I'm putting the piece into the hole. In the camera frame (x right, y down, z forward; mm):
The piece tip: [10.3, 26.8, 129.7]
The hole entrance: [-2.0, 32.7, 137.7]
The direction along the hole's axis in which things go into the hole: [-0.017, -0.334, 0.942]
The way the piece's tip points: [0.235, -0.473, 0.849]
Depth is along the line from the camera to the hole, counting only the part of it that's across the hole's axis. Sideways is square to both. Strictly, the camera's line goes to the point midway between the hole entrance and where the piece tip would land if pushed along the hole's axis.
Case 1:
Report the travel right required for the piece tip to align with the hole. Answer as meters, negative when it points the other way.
-0.013

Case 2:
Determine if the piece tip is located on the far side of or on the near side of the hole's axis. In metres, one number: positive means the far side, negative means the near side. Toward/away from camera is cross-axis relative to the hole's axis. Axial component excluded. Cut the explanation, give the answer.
-0.007

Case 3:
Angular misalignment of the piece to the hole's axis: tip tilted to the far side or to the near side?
Near side

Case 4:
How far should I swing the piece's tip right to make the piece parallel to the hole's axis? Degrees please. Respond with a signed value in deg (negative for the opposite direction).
-15
